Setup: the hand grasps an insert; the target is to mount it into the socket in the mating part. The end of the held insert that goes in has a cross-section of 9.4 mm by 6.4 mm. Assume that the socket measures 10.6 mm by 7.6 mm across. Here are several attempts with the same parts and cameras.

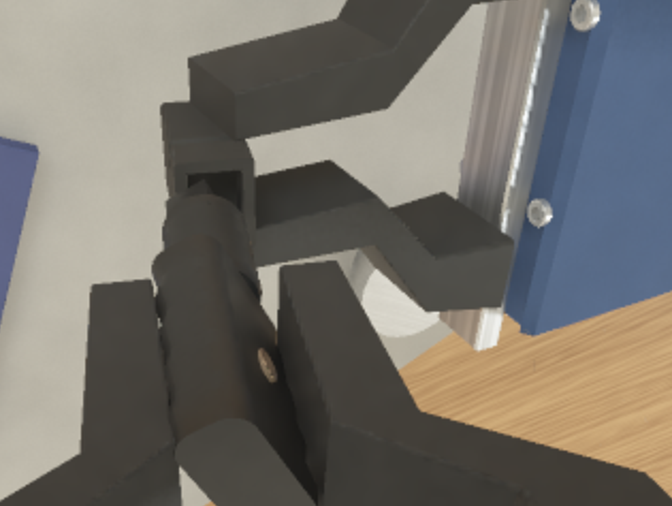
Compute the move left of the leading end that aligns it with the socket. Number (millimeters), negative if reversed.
-2.3

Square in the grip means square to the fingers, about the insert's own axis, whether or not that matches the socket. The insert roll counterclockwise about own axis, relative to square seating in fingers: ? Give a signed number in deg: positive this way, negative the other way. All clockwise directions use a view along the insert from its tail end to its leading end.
27.4

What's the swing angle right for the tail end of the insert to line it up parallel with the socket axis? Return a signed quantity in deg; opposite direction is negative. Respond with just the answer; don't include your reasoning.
2.3

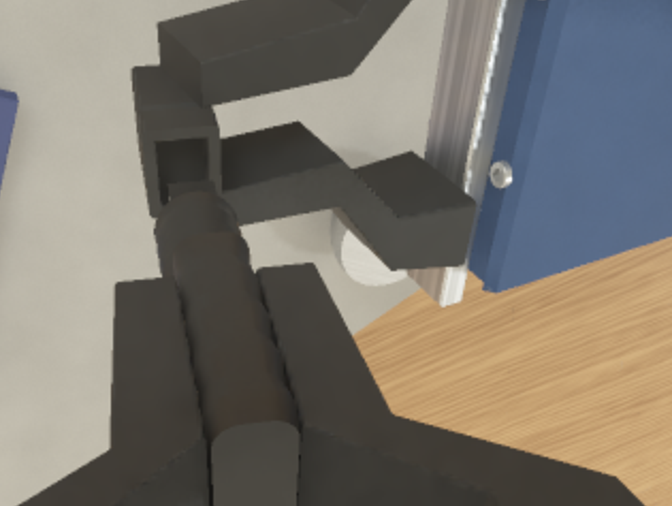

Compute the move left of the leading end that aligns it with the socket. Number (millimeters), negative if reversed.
0.0

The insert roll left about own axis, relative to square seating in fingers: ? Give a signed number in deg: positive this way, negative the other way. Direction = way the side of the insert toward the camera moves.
0.0

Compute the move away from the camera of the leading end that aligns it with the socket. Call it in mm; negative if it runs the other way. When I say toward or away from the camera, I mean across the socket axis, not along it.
0.0

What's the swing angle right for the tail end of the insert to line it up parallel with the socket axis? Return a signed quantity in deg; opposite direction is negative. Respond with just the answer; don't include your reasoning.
0.0

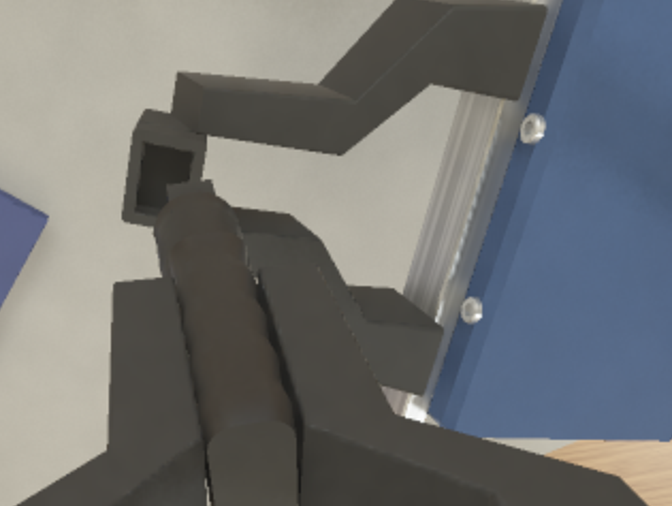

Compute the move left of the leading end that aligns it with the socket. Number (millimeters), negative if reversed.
4.6

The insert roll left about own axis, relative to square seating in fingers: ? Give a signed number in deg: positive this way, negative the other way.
3.3

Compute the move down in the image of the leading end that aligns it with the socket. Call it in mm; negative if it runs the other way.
-1.2

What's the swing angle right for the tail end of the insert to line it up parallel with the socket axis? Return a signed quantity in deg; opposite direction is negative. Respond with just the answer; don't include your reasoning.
-7.4

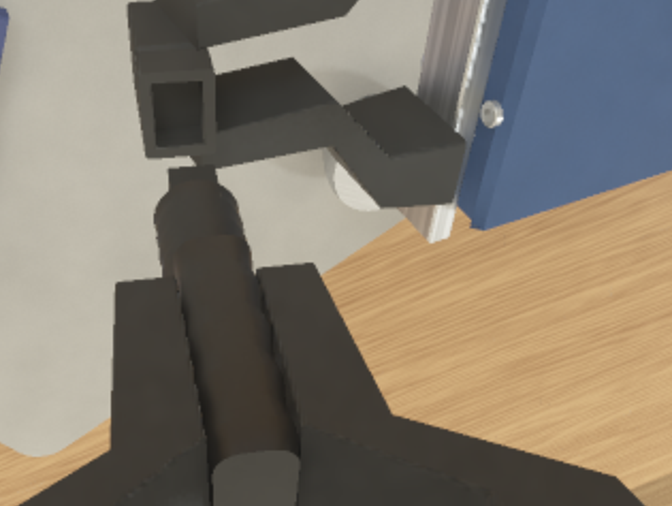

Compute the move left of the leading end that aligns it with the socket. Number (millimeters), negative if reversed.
-0.4

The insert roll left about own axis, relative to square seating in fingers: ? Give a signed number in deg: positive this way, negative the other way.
0.0

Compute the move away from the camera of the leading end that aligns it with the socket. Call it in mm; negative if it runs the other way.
-0.1

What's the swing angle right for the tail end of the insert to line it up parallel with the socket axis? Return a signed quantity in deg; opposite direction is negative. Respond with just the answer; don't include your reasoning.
0.2

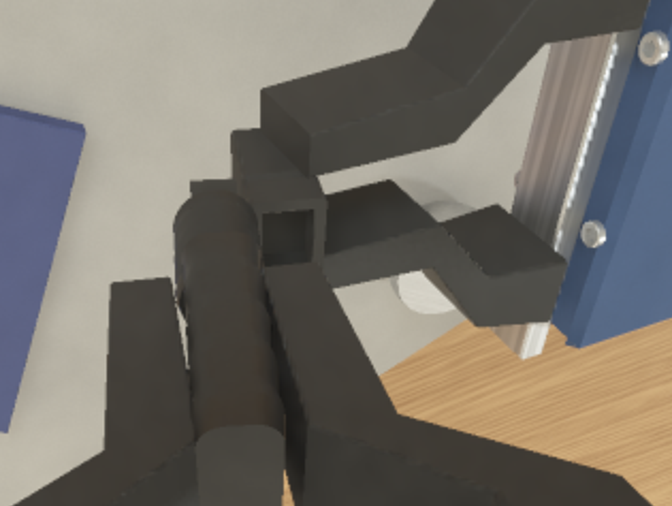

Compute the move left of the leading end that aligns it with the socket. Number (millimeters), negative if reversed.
-9.1

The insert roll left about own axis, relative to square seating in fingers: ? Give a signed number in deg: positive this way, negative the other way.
0.0

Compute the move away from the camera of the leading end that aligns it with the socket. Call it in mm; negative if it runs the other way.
9.3

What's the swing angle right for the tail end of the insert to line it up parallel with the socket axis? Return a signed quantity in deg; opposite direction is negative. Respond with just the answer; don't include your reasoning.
3.1

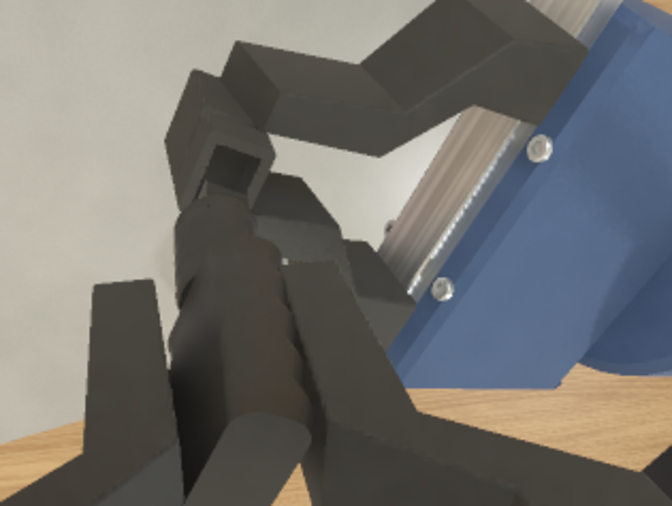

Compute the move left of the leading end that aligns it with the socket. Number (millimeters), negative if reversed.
-3.1

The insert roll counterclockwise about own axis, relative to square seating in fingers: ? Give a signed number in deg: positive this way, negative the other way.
-24.0

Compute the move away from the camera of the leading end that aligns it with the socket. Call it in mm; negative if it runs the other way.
3.6

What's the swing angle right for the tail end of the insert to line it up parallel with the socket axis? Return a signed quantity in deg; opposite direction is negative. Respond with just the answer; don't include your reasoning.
4.4

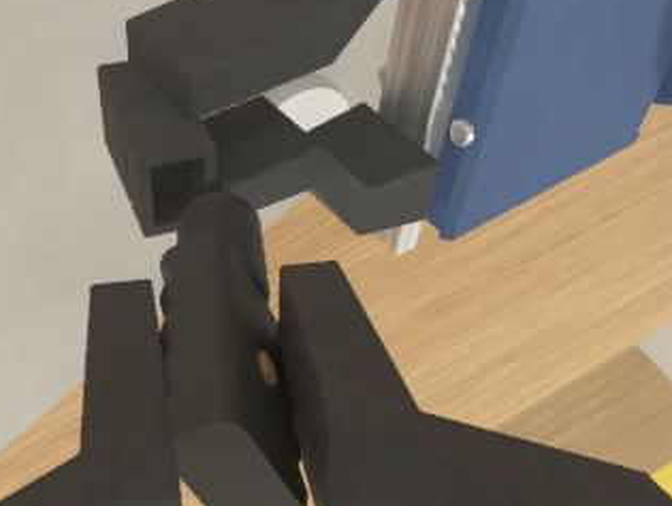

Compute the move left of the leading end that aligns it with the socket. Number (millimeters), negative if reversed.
3.9

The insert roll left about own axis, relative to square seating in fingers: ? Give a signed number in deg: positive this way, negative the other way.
26.2

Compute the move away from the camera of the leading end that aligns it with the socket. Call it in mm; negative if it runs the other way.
-1.7

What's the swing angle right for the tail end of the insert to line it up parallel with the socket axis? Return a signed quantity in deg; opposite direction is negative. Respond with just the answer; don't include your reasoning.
11.5

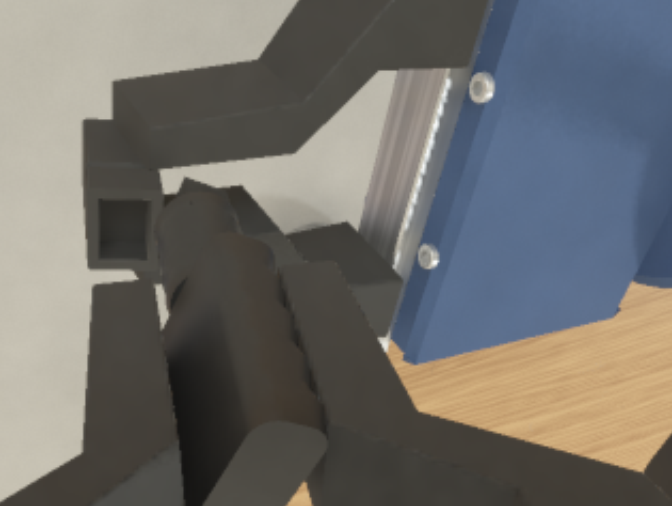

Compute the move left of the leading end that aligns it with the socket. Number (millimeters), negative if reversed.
10.4

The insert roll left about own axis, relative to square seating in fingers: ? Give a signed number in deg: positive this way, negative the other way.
-26.0

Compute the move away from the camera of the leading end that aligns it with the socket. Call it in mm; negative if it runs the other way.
7.1

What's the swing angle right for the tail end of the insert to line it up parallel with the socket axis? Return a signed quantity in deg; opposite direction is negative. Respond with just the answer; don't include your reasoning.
0.0
